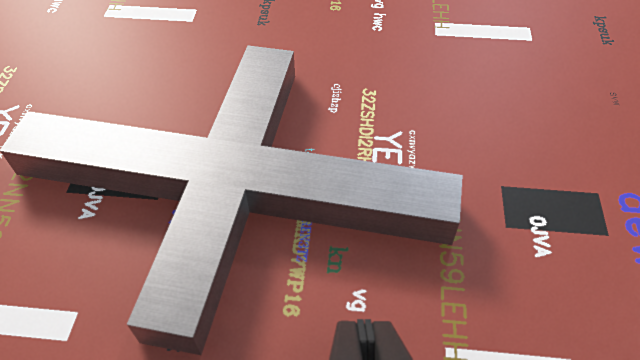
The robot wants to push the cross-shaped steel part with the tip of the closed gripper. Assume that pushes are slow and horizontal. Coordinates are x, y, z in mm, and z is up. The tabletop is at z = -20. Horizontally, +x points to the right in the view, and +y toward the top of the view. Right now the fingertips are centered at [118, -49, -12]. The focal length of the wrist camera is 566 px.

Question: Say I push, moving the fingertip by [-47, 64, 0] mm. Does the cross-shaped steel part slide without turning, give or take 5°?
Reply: Yes

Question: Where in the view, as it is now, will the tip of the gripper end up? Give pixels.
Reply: [221, 160]

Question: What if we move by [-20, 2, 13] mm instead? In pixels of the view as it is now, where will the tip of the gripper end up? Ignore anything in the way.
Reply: [290, 311]
